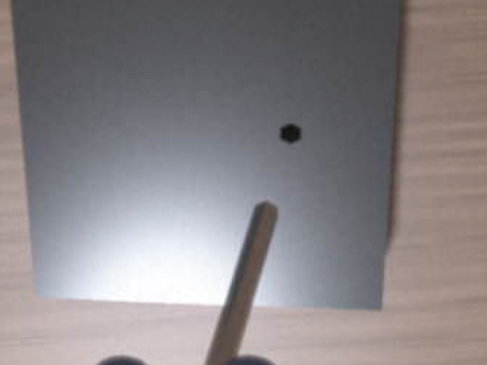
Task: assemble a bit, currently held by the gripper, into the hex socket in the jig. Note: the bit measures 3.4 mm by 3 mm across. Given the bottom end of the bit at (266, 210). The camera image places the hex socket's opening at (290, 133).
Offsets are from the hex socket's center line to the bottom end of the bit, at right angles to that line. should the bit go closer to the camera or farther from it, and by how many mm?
farther from the camera, 6.1 mm

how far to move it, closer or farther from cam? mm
farther, 6.1 mm

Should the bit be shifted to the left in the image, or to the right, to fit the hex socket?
It should be shifted to the right.

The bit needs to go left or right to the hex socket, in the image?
Right

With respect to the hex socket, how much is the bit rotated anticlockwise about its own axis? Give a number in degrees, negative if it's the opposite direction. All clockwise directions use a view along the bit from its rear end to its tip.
0

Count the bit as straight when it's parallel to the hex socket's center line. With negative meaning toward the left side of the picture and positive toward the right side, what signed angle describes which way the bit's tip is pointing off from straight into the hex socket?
+7°

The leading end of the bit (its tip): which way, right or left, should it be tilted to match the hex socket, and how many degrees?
Left, 7°
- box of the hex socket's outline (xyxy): [279, 123, 301, 143]
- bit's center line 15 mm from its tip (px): (246, 277)
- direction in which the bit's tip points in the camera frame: [0.20, -0.46, 0.87]
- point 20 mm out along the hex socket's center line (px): (286, 204)
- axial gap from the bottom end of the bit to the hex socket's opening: 31.2 mm
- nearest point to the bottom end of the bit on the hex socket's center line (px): (283, 250)
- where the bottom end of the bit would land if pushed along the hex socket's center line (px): (275, 97)
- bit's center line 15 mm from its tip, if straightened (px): (261, 278)
